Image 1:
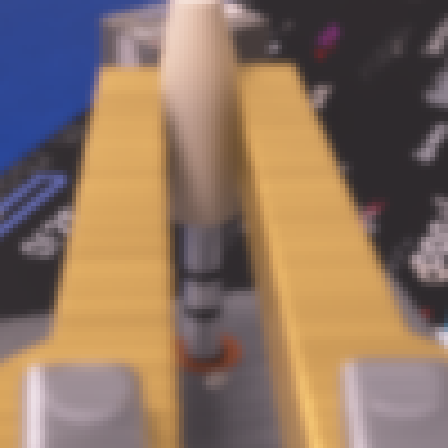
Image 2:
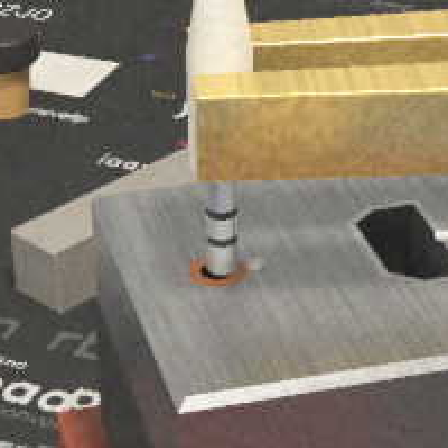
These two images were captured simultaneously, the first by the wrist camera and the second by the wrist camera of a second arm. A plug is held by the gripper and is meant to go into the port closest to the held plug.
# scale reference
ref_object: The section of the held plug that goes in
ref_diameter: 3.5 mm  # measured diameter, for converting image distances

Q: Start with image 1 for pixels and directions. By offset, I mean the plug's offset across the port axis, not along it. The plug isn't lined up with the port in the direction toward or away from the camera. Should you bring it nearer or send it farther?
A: Farther
